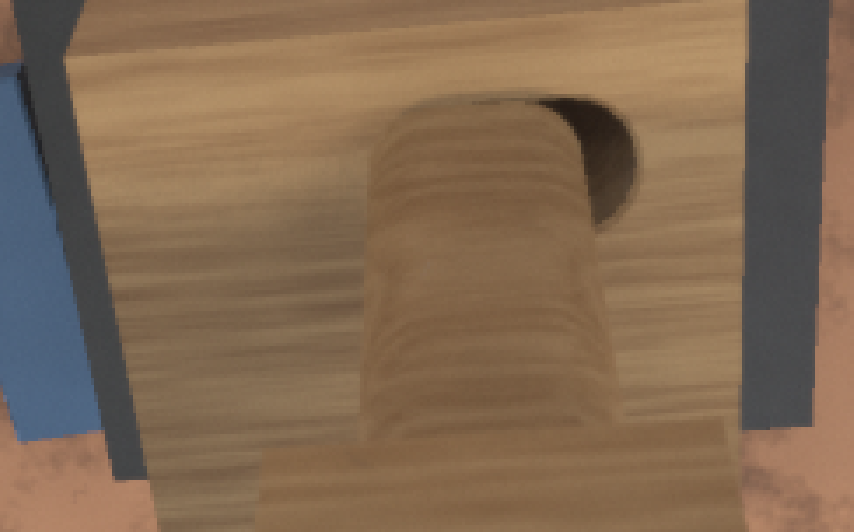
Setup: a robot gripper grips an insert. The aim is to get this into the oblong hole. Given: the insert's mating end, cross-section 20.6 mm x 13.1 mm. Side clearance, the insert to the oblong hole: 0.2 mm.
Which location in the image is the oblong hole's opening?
[529, 173]
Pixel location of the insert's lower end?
[475, 172]
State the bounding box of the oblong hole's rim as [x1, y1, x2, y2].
[423, 101, 636, 242]
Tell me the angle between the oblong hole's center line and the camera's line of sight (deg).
22 degrees
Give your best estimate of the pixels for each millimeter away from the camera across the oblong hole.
10.0
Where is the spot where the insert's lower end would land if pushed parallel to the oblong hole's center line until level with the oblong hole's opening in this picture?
[474, 154]
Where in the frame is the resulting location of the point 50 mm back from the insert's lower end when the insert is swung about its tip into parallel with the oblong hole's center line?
[490, 427]
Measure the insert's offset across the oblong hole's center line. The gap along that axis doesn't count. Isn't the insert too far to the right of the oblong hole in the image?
No
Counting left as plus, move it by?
-5.2 mm
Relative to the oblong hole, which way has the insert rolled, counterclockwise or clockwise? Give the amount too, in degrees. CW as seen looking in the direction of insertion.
clockwise, 1 degree
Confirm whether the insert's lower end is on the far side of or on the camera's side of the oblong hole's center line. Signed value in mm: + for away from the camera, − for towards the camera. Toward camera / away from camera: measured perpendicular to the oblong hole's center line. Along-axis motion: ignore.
-2.4
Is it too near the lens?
Yes
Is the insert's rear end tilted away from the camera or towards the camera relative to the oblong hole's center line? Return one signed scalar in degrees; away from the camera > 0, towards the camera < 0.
1
